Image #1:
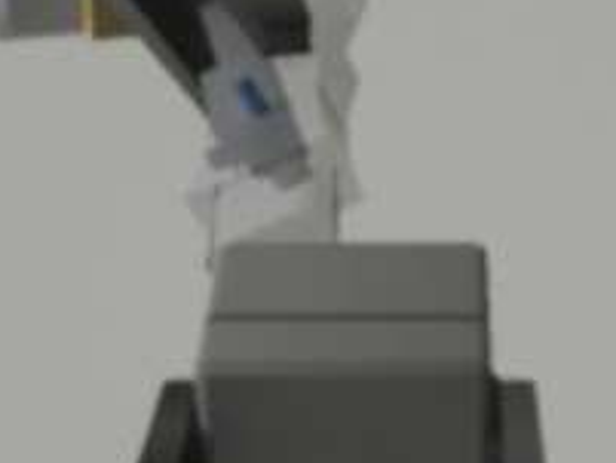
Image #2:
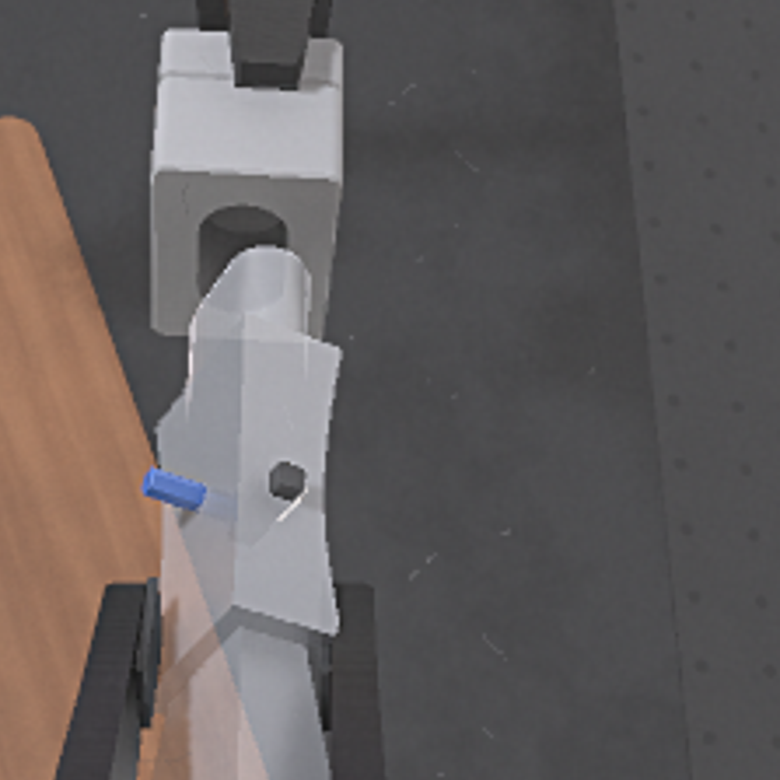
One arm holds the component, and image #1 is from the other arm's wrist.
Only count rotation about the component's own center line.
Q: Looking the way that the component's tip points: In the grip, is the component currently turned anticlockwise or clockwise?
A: clockwise
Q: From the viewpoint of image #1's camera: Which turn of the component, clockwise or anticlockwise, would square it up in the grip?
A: clockwise
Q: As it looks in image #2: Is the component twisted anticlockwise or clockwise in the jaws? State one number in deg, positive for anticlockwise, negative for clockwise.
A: -30
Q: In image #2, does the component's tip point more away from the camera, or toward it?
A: away
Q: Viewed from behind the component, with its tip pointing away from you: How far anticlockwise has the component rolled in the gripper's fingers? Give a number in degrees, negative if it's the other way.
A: -30
